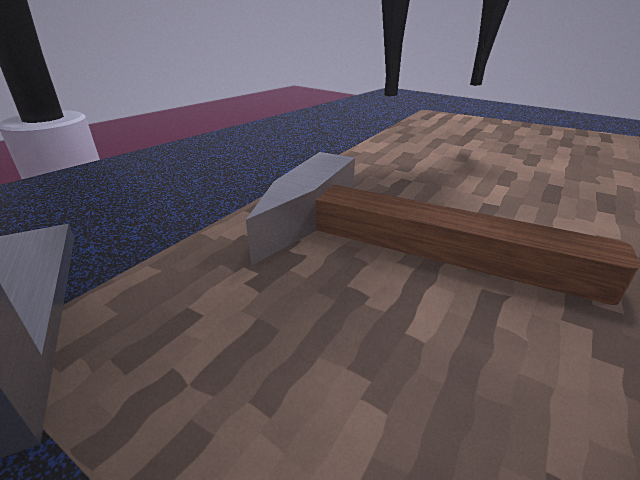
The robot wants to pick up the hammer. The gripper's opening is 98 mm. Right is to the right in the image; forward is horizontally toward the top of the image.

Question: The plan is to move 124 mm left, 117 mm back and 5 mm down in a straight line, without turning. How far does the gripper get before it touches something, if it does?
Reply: All the way
